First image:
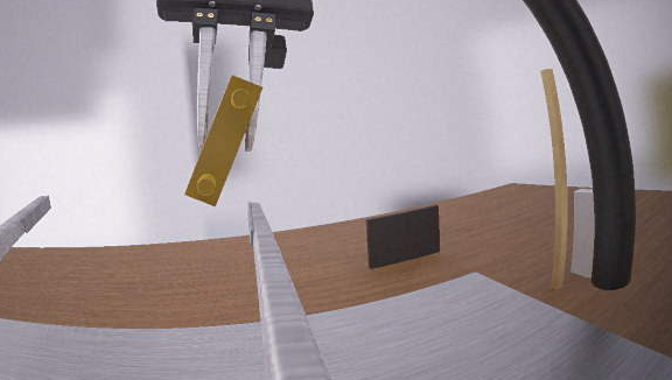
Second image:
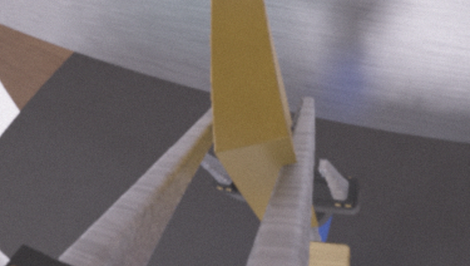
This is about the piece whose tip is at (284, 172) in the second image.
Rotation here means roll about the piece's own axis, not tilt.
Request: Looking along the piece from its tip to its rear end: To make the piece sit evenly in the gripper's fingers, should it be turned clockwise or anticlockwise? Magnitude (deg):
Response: 17.5 degrees anticlockwise
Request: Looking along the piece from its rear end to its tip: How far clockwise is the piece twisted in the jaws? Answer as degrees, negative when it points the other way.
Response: -17.5
